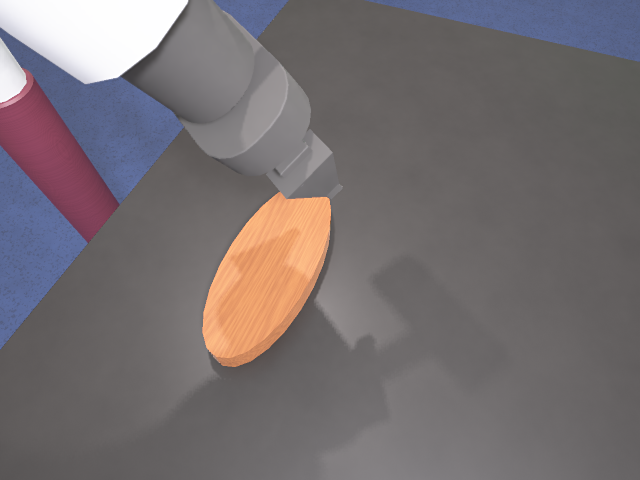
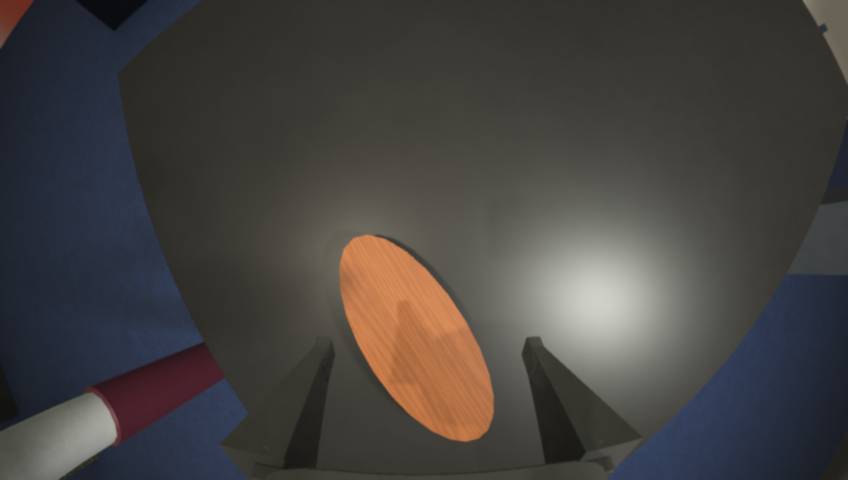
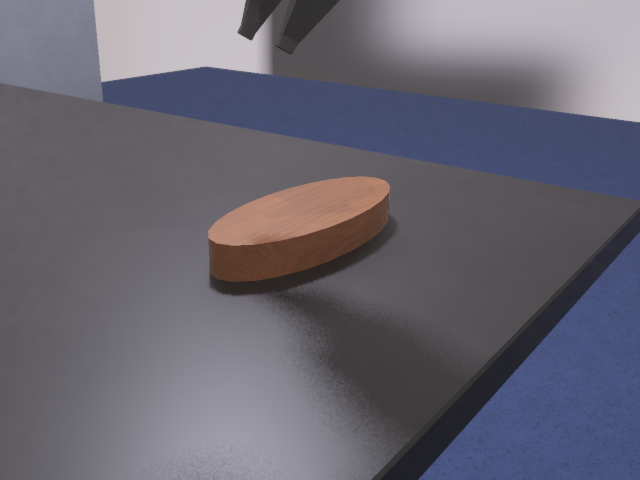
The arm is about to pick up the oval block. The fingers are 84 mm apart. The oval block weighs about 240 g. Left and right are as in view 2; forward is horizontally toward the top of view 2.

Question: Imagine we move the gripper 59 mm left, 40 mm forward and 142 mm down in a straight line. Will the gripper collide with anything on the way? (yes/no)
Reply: yes
